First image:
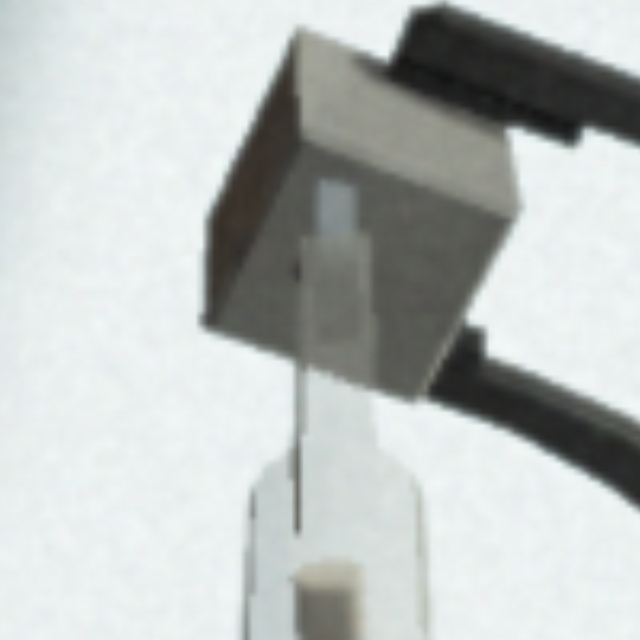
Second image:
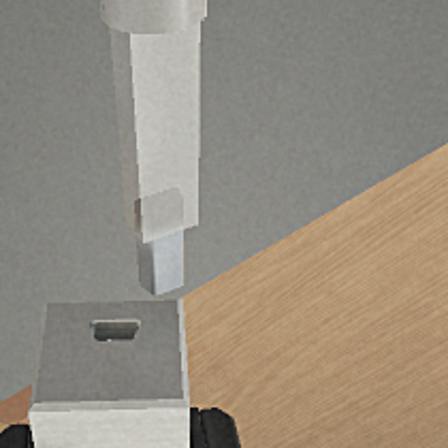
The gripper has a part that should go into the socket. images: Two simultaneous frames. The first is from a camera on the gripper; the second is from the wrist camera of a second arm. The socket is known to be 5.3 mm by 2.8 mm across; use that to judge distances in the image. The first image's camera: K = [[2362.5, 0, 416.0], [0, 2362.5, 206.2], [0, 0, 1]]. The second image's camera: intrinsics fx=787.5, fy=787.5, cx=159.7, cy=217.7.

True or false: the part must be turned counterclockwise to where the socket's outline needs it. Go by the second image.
False

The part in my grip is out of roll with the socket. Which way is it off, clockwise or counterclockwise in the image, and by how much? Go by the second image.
Counterclockwise, by 26°.

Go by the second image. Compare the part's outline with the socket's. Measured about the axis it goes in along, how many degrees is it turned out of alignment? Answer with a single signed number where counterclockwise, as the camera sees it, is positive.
+26 degrees

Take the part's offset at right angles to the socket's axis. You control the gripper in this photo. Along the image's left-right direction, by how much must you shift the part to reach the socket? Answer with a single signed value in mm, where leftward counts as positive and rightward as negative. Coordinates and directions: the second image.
+5.7 mm

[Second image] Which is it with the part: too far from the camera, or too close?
Too far from the camera, 1.6 mm.
